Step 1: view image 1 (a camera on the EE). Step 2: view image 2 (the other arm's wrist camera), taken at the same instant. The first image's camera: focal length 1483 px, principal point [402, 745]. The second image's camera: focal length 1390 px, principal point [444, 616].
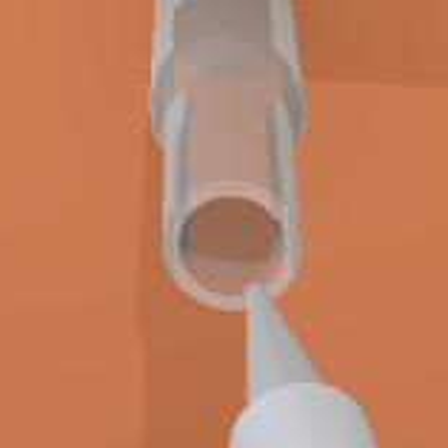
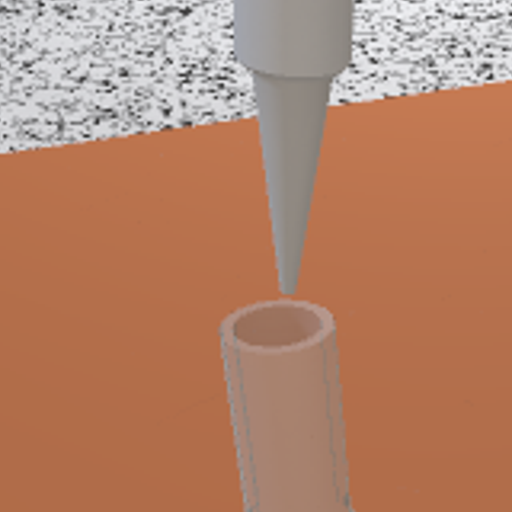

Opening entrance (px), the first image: [232, 247]
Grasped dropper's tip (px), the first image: [254, 290]
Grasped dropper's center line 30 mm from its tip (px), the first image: [291, 415]
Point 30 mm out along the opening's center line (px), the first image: [236, 366]
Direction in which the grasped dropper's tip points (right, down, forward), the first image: [-0.21, -0.71, 0.67]
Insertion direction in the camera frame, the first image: [-0.10, -0.72, 0.69]
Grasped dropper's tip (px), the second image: [288, 291]
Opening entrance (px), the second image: [277, 325]
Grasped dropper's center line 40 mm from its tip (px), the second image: [293, 28]
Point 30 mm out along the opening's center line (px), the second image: [256, 142]
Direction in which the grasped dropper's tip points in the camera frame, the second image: [-0.09, 0.77, 0.63]
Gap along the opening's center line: 7.2 mm
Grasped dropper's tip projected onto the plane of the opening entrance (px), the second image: [292, 332]
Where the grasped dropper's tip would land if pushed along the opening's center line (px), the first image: [253, 264]
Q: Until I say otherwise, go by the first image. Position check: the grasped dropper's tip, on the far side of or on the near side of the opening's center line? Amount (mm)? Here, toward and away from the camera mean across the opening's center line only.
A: Far side, 2.5 mm
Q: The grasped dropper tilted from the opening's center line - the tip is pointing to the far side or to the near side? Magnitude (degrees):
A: 0 degrees
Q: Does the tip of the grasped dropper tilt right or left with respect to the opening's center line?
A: Left
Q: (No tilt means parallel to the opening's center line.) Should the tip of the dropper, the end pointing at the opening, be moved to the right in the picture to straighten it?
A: Yes
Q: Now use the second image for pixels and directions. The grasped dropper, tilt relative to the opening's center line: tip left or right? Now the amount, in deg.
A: Left, 7 degrees
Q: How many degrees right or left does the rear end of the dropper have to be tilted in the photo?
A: 7° left.
